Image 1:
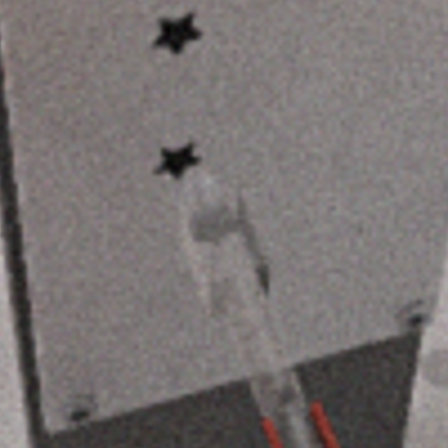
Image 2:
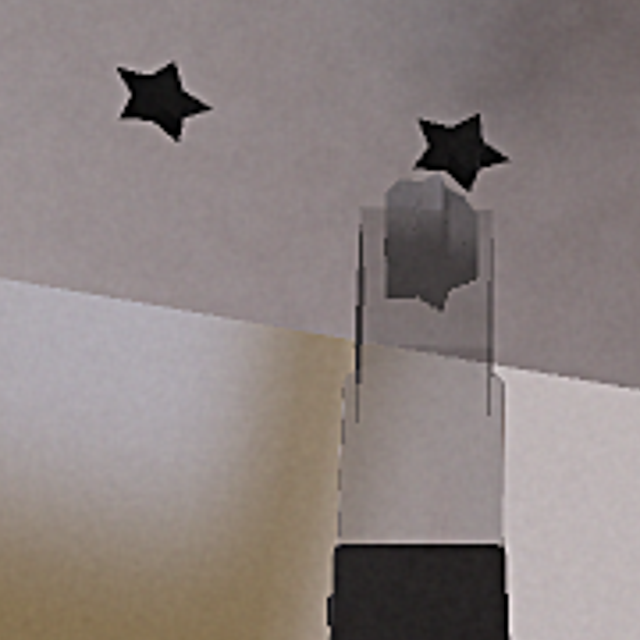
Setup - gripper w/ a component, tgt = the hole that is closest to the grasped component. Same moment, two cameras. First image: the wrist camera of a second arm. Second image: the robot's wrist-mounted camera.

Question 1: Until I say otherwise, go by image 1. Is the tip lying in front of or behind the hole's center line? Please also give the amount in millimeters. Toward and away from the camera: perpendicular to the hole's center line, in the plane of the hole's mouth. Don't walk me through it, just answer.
1.2 mm in front
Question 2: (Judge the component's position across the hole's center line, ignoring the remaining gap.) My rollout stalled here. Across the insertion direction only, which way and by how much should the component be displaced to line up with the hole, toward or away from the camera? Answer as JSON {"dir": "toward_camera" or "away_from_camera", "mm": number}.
{"dir": "away_from_camera", "mm": 1.2}
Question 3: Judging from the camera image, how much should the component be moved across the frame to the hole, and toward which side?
1.1 mm toward the left
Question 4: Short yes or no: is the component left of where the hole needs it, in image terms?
No
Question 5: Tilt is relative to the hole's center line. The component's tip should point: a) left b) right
a
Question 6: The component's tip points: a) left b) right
b
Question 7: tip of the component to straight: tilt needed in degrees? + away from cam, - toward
+8°
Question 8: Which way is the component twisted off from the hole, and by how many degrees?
Counterclockwise, 4°
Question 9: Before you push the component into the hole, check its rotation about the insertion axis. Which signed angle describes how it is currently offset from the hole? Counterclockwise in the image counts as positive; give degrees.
+4°
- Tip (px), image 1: x=196, y=183
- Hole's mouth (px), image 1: x=178, y=161
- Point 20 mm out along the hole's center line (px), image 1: x=224, y=256
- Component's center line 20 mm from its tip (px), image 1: x=239, y=295
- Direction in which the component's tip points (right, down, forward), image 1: [-0.33, -0.82, 0.46]
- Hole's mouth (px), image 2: x=457, y=151
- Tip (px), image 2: x=428, y=195
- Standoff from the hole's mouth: 6.4 mm
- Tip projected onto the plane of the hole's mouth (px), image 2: x=440, y=141
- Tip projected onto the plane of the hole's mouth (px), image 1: x=182, y=153
